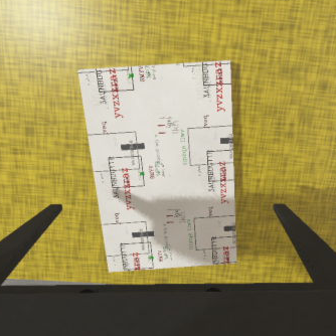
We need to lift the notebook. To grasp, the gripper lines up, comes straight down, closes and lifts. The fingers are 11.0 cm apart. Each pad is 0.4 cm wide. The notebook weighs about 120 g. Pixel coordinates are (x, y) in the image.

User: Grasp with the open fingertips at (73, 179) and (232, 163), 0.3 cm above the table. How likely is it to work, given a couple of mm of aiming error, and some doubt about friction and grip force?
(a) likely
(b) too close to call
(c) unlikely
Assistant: b
